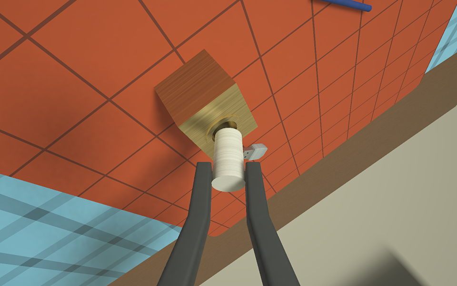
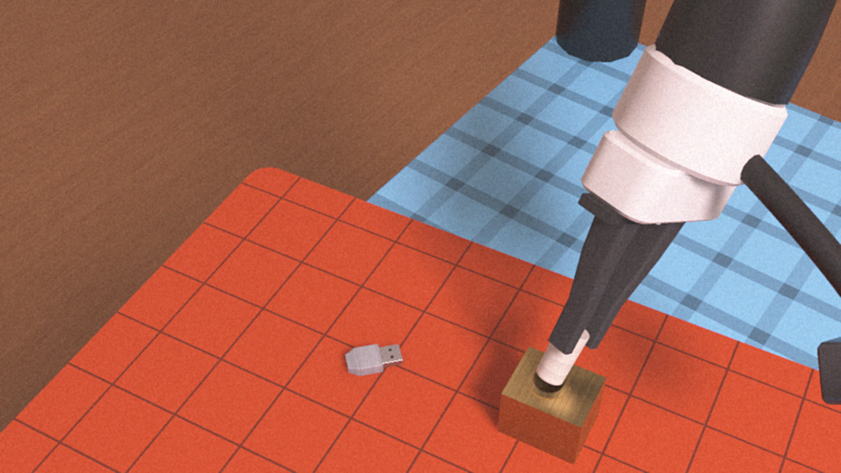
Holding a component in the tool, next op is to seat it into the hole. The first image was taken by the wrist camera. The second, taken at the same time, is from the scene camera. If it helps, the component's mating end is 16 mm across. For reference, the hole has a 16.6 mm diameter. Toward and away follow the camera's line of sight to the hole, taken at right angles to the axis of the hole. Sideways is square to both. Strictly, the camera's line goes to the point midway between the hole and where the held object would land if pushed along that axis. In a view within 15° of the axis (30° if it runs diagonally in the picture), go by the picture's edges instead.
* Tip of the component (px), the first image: [228, 136]
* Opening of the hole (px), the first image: [224, 132]
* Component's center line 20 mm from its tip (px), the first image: [228, 166]
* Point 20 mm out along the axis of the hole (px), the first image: [243, 156]
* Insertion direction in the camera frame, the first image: [-0.50, -0.68, 0.54]
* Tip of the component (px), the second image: [549, 376]
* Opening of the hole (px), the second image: [548, 380]
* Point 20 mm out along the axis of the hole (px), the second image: [552, 356]
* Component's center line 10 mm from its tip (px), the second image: [557, 360]
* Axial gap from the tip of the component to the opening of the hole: 0.0039 m
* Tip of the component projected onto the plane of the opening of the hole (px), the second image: [548, 380]
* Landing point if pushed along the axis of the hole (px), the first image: [225, 132]

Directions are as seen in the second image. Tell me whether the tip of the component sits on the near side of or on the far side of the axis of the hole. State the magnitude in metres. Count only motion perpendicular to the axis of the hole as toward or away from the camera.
0.0002 m to the near side

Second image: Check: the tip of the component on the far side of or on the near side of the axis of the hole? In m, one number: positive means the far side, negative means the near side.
-0.0002

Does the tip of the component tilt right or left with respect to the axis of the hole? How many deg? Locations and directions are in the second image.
17° left

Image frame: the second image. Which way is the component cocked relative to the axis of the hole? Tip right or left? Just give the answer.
Left

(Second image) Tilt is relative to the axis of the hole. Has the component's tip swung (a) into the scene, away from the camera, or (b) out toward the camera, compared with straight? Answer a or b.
b

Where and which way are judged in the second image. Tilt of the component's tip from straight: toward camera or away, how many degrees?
Toward, 25°
